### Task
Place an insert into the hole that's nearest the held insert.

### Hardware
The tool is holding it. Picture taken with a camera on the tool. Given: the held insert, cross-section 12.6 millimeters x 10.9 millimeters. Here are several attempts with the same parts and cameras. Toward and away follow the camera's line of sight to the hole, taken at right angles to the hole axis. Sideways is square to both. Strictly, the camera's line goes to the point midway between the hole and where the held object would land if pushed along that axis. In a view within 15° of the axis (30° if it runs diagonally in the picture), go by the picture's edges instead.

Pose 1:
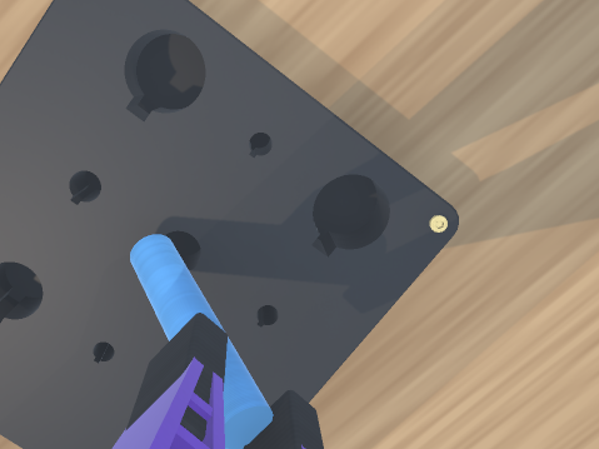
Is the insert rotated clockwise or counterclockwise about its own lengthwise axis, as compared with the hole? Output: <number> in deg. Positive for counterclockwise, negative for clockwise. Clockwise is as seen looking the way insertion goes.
25
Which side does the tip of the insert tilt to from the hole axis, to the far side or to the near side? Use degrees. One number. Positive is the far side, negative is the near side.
-9
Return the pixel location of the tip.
(151, 252)
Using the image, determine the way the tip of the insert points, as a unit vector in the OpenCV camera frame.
[-0.43, -0.54, 0.72]

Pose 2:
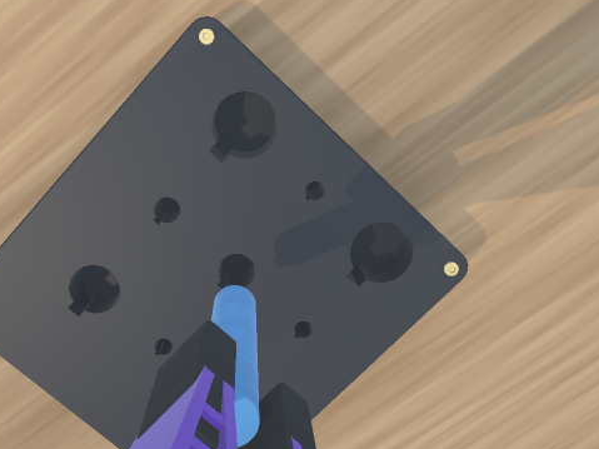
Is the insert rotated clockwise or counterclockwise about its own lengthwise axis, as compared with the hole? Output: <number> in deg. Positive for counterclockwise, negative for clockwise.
0
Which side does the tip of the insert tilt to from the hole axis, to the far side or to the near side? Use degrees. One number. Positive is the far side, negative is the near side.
0
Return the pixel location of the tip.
(234, 305)
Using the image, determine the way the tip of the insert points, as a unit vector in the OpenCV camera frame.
[0.01, -0.23, 0.97]

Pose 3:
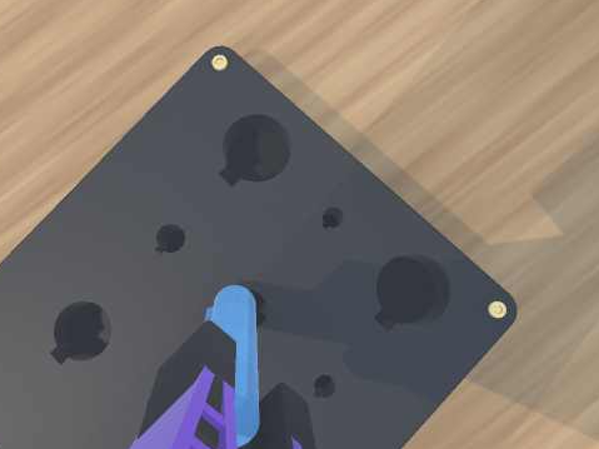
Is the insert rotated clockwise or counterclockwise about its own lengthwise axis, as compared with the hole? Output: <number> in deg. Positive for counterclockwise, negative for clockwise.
-29
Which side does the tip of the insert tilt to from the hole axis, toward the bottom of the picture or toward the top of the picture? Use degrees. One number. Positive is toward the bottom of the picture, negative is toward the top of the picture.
-21
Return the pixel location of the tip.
(234, 304)
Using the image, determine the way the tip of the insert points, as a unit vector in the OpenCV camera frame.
[0.01, -0.23, 0.97]

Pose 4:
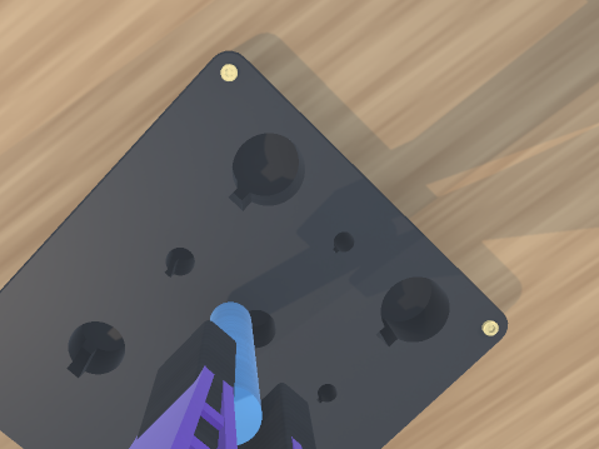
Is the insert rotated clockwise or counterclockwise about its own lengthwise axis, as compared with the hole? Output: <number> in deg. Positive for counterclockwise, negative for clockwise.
-2
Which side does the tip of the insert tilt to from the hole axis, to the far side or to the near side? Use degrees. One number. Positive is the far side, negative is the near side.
4
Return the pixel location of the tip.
(230, 322)
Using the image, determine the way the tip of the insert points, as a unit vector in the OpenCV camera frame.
[-0.02, -0.13, 0.99]

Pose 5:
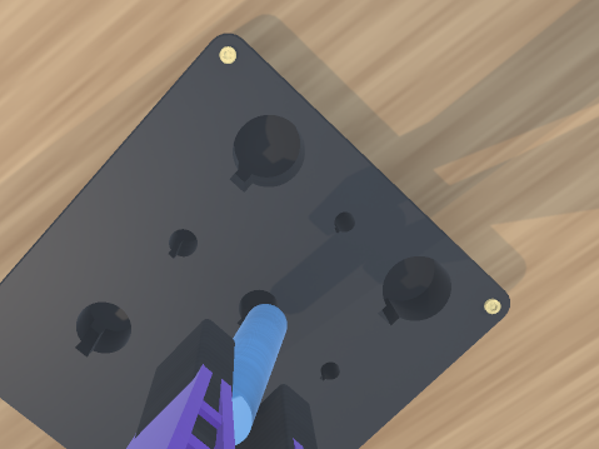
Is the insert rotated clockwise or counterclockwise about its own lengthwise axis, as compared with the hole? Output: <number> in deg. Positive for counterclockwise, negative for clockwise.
0
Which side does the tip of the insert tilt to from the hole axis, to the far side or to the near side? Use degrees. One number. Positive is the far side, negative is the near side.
7
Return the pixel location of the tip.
(266, 324)
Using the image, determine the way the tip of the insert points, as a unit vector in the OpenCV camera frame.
[0.19, -0.13, 0.97]

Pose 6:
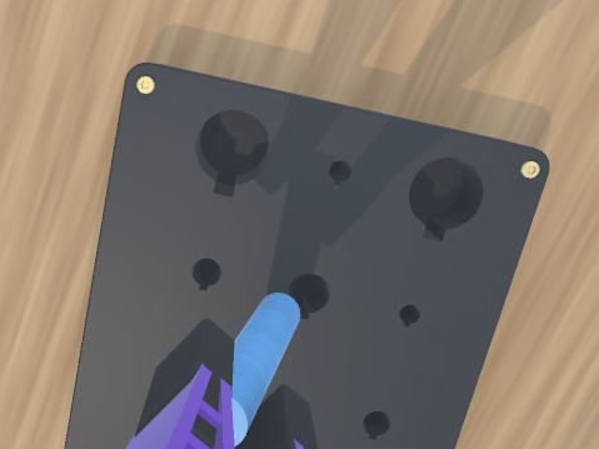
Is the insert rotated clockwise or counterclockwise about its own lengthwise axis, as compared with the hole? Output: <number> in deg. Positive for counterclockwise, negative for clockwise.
-10
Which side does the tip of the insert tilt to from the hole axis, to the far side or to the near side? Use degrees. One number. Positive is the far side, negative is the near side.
5
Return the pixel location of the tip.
(279, 312)
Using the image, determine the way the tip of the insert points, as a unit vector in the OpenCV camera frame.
[0.26, -0.20, 0.94]
